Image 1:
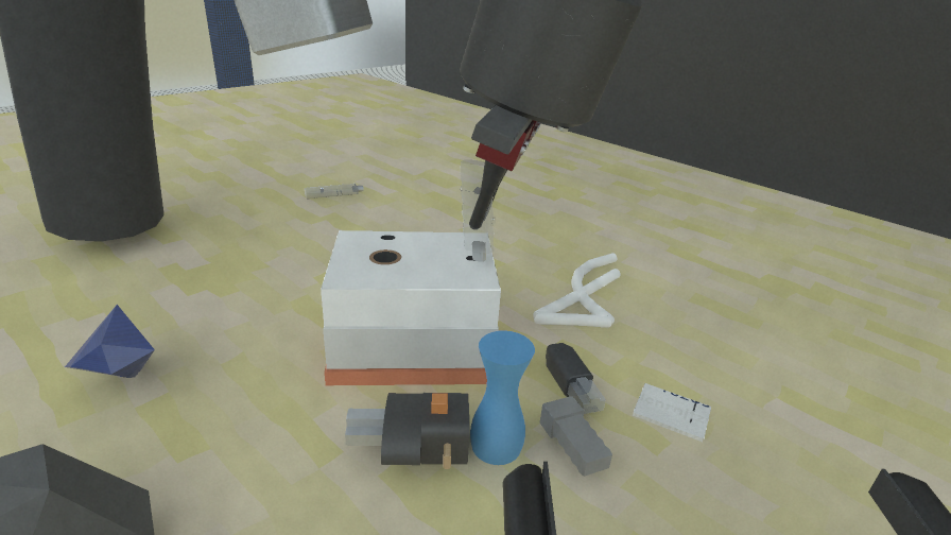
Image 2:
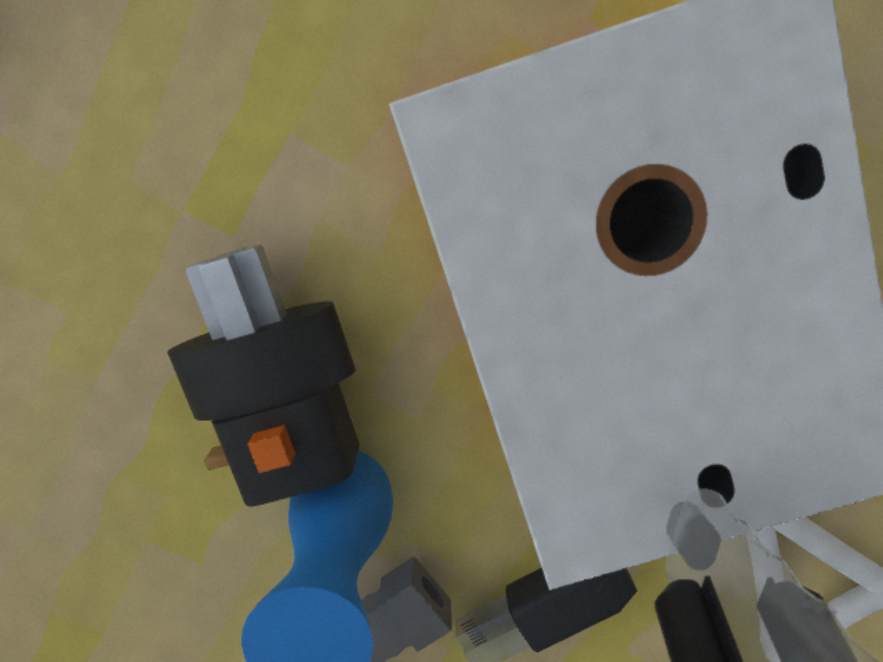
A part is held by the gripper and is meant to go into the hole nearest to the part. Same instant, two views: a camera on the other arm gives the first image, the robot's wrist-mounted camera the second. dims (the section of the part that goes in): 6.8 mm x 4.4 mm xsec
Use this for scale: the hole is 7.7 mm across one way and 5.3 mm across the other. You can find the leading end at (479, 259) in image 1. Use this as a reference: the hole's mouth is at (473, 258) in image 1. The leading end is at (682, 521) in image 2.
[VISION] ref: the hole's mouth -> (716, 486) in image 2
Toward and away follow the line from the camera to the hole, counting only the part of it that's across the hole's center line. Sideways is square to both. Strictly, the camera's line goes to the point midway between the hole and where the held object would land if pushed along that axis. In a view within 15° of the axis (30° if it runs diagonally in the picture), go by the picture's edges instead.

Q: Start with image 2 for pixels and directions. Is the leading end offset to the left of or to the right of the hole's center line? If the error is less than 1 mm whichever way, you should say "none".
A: Left
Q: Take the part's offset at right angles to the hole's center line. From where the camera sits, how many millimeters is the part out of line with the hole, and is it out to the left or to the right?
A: 7 mm, to the left
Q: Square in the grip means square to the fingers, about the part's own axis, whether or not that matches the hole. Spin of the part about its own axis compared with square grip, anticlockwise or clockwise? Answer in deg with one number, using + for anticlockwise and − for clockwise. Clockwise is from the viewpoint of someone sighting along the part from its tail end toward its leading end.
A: -10.4
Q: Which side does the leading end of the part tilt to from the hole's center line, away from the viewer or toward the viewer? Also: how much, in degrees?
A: 4.7 degrees away
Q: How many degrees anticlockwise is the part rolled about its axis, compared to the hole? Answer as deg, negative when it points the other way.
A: -29.8
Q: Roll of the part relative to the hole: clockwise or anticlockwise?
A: Clockwise
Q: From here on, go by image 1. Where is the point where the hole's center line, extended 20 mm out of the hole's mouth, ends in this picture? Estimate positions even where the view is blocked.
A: (475, 221)
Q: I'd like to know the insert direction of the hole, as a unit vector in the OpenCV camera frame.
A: [-0.06, 0.87, 0.49]
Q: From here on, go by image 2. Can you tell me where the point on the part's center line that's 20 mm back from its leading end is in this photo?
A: (736, 592)
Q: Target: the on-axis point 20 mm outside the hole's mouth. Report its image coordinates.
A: (777, 561)
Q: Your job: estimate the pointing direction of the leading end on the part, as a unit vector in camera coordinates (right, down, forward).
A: [0.00, -0.18, 0.98]
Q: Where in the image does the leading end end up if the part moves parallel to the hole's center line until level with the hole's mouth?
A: (674, 510)
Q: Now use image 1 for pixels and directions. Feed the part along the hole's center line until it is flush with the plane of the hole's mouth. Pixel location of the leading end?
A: (478, 265)
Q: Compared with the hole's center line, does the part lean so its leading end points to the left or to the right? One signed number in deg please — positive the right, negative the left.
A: 5.3
